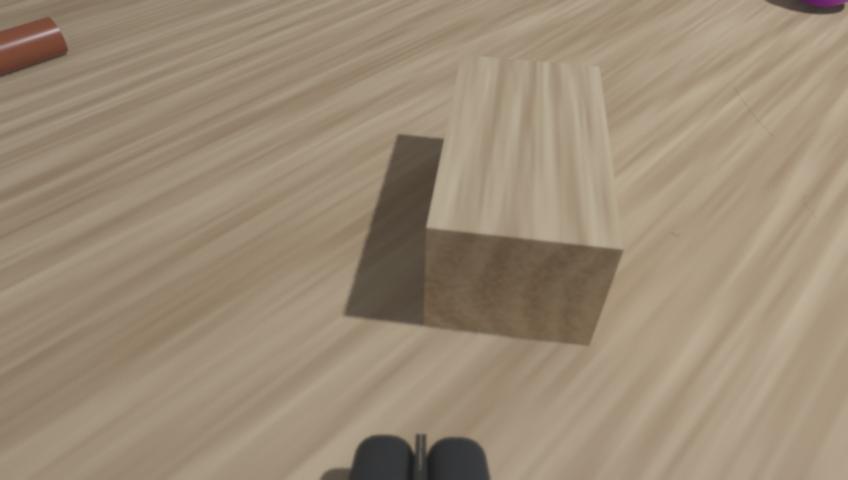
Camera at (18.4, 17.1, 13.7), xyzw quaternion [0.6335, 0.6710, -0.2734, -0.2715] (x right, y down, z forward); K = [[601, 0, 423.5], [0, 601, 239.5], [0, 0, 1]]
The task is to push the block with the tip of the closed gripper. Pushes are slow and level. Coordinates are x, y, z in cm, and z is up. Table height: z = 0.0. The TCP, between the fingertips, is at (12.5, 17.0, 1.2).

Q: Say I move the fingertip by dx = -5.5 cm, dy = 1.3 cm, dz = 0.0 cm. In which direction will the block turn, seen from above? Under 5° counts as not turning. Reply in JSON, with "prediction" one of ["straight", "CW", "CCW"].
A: {"prediction": "straight"}
